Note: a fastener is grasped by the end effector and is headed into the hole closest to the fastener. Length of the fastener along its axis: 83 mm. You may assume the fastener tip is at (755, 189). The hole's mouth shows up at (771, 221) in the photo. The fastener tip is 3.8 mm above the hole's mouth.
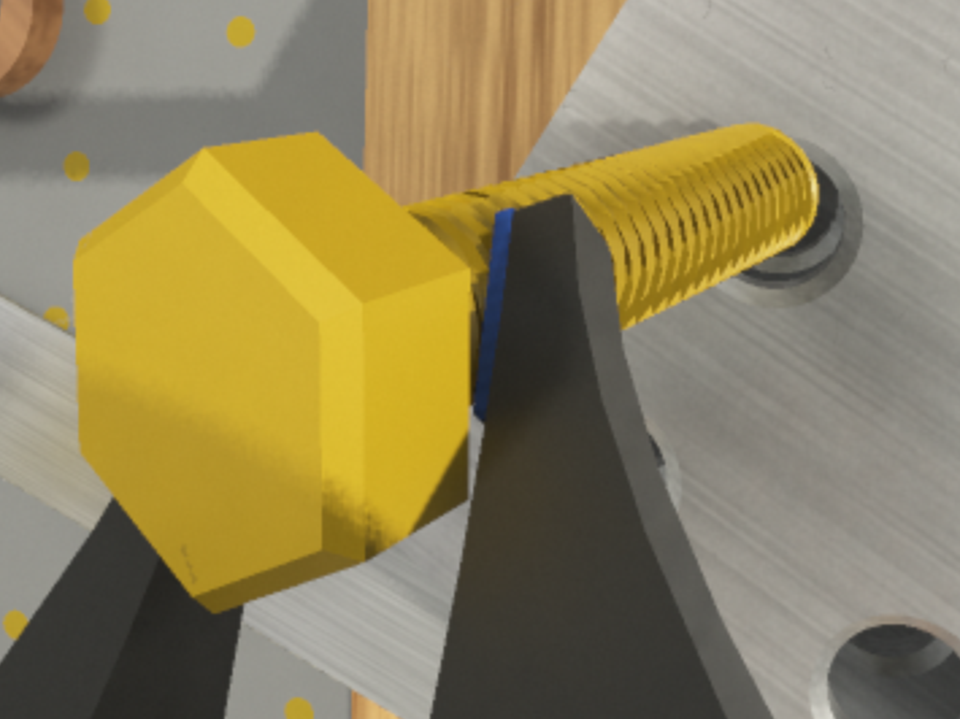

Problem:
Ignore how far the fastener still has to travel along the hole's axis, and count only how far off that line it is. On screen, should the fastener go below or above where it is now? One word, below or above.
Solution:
below
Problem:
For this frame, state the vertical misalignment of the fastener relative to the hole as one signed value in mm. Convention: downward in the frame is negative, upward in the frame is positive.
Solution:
+4.1 mm
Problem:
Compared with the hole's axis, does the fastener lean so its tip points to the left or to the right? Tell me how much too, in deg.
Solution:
21 degrees right
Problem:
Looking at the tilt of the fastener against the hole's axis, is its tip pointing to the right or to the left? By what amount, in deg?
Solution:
21 degrees right
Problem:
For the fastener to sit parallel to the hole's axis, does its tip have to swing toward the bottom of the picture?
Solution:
yes
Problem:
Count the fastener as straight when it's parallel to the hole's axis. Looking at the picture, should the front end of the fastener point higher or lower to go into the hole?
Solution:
lower
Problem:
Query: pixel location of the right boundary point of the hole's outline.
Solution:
(845, 223)
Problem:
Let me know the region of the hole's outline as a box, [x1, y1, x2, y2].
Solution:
[700, 150, 845, 291]
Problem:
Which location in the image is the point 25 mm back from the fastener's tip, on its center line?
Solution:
(654, 225)
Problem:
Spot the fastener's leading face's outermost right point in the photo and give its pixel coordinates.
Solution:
(815, 194)
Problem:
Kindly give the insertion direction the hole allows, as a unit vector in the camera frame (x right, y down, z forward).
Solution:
[0.25, -0.01, 0.97]
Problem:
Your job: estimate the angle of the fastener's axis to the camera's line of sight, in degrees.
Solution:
25
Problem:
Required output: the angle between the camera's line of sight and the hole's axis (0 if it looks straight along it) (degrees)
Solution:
6
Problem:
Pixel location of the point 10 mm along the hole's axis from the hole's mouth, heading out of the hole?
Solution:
(769, 230)
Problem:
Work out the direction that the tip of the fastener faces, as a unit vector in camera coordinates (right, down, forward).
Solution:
[0.58, -0.08, 0.81]
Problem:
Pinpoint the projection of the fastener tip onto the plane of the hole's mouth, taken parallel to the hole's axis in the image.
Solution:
(757, 186)
